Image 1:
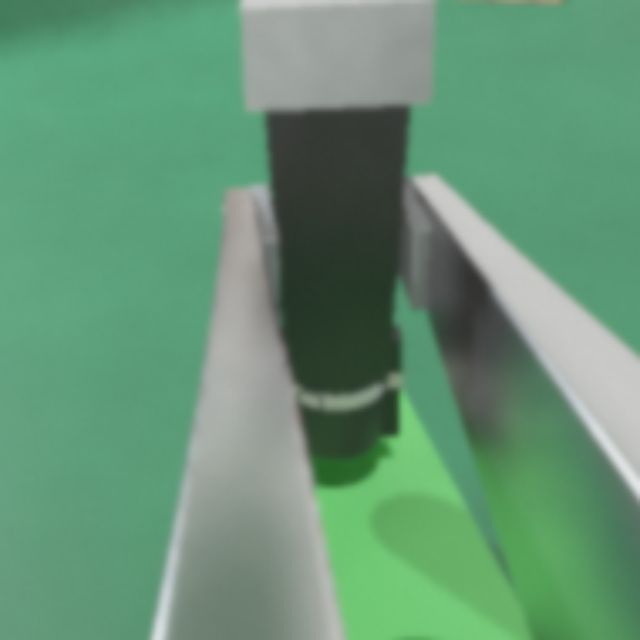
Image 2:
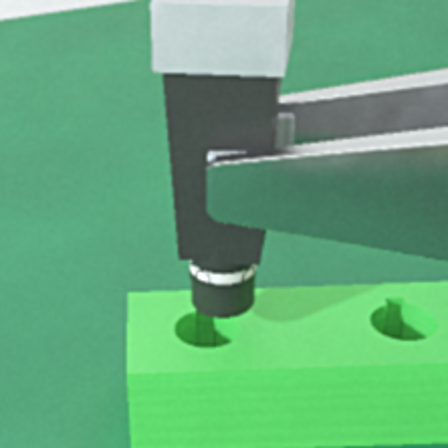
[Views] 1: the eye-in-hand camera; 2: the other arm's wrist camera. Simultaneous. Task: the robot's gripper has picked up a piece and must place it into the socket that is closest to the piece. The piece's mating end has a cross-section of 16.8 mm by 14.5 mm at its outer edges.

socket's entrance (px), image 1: (329, 456)
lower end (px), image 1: (334, 431)
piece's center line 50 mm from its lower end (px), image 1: (332, 122)
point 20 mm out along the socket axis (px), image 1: (329, 348)
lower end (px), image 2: (222, 301)
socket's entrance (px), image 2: (207, 328)
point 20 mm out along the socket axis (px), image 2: (207, 253)
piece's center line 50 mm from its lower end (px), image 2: (224, 87)
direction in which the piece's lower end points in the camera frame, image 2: [0.03, 0.82, 0.57]
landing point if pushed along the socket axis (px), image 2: (222, 328)
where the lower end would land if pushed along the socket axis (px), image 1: (334, 470)
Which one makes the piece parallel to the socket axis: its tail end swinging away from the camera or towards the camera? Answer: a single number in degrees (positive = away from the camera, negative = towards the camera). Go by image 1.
0
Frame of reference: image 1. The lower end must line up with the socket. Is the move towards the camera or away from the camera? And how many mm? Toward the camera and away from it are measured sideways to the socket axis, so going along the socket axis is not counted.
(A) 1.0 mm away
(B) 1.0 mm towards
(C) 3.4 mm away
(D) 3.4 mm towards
C
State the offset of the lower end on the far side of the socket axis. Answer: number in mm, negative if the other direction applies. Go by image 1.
-3.4
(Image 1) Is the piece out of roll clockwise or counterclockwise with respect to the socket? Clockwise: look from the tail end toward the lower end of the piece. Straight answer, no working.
clockwise
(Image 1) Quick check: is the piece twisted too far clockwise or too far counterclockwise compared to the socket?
clockwise
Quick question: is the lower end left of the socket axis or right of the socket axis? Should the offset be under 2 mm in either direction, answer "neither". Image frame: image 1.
neither
